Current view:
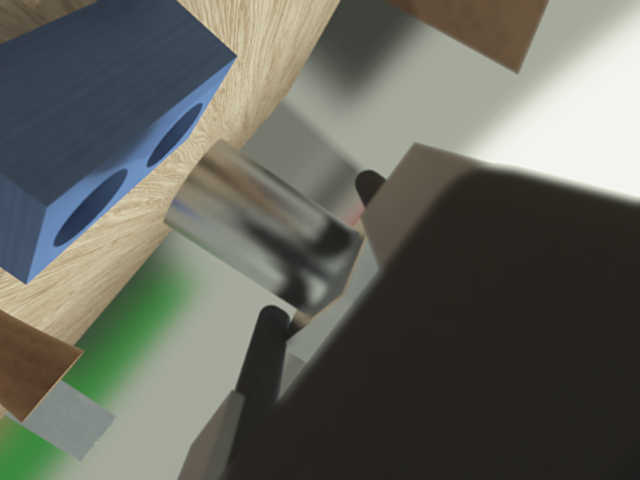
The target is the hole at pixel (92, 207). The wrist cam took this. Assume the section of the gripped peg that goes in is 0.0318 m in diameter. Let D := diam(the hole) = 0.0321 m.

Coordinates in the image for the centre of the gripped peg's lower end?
(194, 181)

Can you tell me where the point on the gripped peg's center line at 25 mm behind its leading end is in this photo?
(262, 226)

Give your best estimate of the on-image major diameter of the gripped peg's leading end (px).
103

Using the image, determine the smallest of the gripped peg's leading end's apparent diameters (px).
16

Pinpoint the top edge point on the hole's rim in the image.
(127, 169)

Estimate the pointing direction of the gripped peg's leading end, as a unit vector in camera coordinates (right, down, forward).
[-0.82, -0.55, -0.15]

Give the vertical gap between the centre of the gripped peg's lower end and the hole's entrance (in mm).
19

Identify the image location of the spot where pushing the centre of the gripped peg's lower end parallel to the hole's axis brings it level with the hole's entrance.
(143, 139)

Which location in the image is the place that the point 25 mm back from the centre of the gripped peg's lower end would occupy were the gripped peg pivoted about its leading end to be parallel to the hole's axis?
(257, 232)

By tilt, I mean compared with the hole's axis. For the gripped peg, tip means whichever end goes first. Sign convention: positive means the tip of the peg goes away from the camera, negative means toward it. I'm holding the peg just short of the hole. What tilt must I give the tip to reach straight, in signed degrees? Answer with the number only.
-5

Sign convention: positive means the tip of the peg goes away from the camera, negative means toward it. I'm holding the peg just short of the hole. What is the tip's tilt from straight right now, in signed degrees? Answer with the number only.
5

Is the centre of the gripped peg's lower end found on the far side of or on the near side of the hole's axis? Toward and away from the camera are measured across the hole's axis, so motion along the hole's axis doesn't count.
near side

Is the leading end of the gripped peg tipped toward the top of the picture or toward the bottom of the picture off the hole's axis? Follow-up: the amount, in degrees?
5° down
